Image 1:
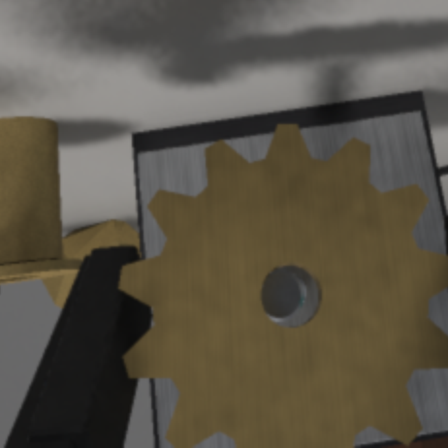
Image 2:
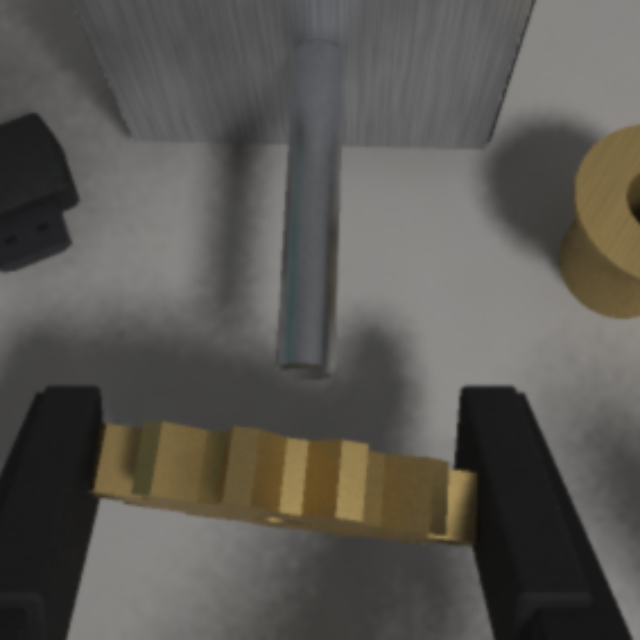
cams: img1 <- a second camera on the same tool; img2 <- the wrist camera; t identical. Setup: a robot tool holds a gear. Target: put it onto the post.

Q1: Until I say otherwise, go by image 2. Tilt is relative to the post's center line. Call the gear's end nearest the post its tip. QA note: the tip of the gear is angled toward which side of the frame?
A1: Right
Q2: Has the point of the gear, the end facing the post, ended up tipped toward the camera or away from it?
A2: Toward the camera
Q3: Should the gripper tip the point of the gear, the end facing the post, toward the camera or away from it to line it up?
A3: Away from it
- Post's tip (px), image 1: (279, 295)
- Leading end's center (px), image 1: (289, 295)
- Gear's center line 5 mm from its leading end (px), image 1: (290, 295)
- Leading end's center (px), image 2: (286, 456)
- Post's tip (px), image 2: (305, 374)
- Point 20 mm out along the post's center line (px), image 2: (298, 539)
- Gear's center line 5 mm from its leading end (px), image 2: (282, 498)
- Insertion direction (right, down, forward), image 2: [0.06, -0.88, 0.47]
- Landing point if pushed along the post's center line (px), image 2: (290, 373)
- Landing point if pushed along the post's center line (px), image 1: (291, 295)
